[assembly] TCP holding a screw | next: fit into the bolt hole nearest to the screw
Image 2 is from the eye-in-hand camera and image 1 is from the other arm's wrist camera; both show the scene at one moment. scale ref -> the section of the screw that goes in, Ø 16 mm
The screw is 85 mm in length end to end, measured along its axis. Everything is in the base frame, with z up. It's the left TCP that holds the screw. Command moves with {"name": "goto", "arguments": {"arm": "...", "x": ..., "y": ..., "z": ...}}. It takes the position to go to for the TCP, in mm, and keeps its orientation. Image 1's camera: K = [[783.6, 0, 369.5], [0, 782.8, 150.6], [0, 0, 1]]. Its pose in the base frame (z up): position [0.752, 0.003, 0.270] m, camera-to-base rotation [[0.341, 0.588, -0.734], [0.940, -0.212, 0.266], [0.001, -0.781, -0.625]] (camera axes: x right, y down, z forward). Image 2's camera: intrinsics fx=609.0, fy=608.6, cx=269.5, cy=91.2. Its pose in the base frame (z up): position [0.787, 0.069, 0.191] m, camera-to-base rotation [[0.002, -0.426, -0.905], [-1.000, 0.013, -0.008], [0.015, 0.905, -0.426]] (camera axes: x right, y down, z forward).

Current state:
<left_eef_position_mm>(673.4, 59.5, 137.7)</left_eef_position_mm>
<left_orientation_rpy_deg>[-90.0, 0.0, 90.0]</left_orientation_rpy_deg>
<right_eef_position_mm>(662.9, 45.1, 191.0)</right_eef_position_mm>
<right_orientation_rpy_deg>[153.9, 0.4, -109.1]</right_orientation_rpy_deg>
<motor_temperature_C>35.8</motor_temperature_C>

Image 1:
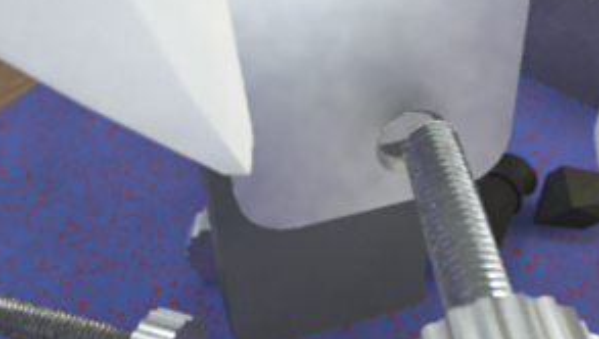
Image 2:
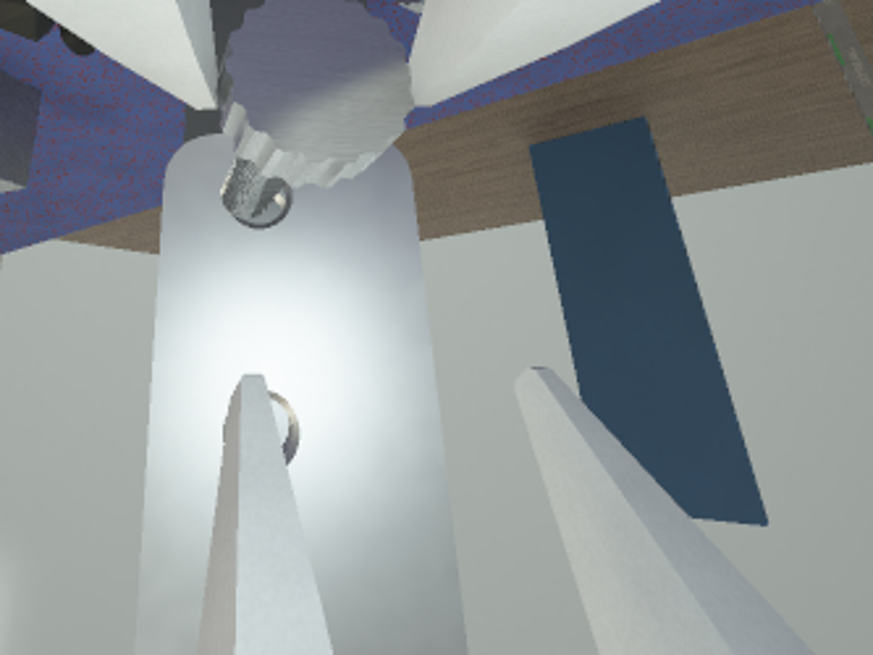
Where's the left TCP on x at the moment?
673.4 mm
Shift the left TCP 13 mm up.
{"name": "goto", "arguments": {"arm": "left", "x": 673.4, "y": 59.5, "z": 150.7}}
